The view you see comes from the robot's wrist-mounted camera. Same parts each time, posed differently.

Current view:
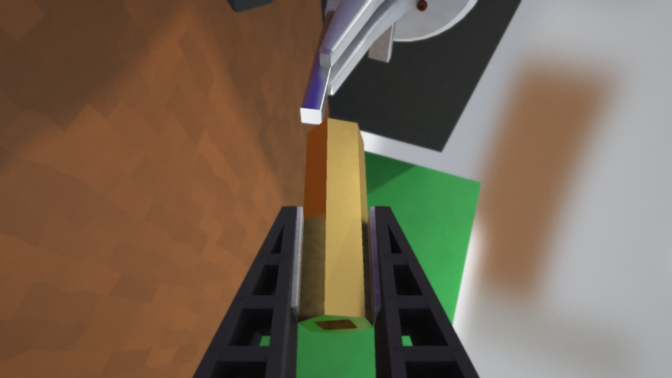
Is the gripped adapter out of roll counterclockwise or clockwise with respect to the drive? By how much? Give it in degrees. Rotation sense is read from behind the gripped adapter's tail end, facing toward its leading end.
16° counterclockwise

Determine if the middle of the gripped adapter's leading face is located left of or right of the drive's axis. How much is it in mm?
8 mm right

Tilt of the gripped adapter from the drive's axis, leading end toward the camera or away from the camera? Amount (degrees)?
2° away

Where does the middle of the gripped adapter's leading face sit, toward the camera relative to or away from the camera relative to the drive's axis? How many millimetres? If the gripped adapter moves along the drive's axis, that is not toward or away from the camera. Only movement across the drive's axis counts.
15 mm toward
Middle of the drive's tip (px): [311, 116]

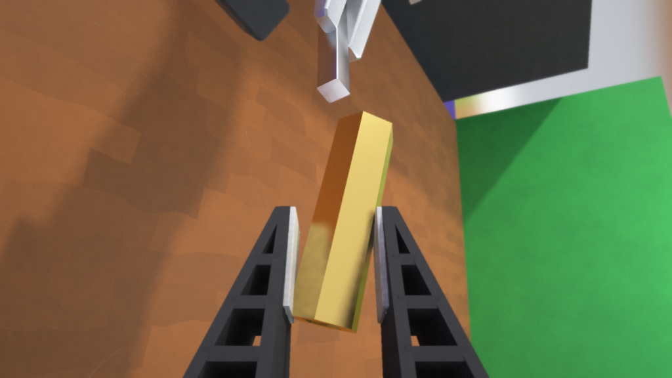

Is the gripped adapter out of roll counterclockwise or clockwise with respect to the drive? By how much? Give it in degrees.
23° clockwise

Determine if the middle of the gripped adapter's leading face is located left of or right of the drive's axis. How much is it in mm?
8 mm right

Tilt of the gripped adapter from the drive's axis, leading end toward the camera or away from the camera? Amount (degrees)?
7° toward

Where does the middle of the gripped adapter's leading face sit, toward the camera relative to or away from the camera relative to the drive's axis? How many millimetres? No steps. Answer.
2 mm away
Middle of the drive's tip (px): [333, 91]

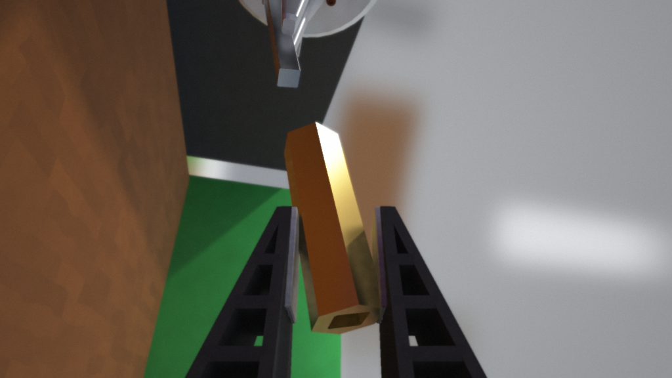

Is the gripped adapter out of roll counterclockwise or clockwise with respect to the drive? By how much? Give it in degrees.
0°

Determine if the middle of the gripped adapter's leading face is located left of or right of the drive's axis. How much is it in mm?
2 mm right

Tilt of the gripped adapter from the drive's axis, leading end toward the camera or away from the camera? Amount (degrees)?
0°

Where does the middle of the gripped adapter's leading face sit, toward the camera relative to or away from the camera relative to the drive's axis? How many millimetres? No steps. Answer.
1 mm toward
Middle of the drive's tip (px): [288, 78]

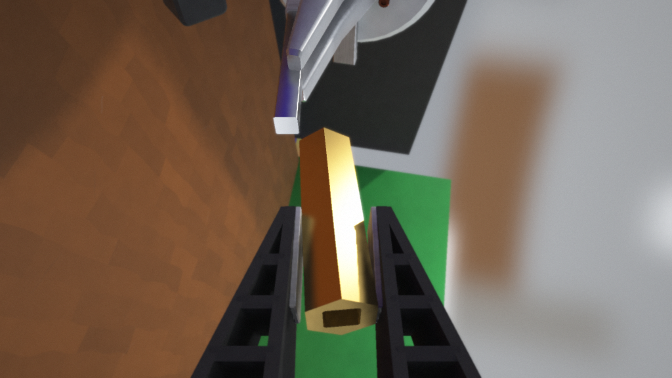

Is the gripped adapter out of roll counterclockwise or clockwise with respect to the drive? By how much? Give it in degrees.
0°

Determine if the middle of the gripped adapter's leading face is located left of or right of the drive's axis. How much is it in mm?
10 mm right

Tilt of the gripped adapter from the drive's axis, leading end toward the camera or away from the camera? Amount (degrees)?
9° away

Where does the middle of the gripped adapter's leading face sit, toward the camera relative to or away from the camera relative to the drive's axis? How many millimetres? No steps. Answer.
1 mm toward
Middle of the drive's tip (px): [286, 125]

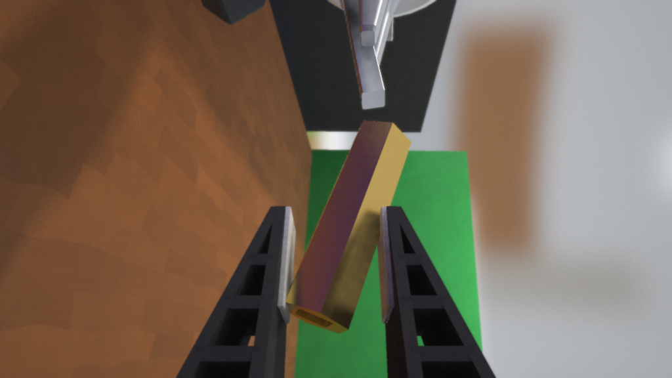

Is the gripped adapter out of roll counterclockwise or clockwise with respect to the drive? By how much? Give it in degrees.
19° clockwise

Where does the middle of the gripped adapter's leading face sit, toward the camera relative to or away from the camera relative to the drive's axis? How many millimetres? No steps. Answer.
3 mm toward
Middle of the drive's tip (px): [373, 99]

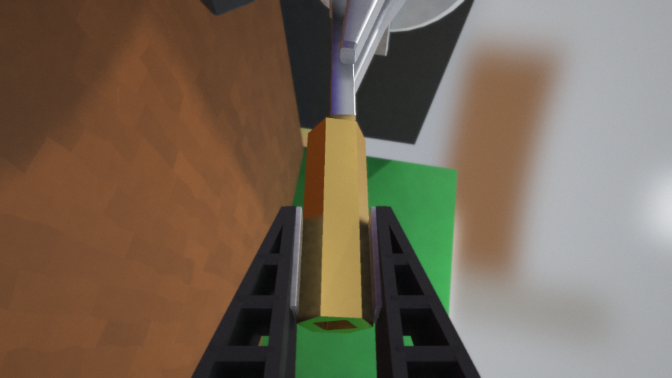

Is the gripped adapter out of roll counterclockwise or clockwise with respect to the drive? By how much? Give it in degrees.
21° counterclockwise

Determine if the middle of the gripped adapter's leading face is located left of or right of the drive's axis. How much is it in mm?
2 mm left

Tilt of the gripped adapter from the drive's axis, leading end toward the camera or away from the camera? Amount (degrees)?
1° toward

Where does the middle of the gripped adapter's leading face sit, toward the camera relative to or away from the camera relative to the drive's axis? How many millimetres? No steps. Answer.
0 mm
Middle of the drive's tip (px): [342, 123]

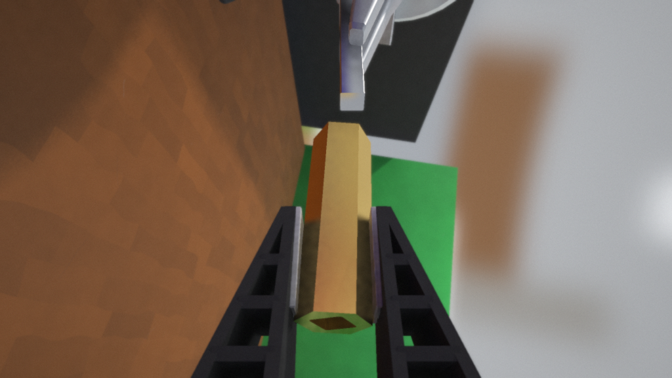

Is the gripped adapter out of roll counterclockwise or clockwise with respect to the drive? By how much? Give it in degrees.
27° counterclockwise

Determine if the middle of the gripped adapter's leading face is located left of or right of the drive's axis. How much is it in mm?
3 mm left

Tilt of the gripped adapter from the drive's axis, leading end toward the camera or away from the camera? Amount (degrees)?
3° away

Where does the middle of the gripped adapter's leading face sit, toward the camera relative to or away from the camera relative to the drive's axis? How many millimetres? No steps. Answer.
2 mm away
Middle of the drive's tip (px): [352, 101]
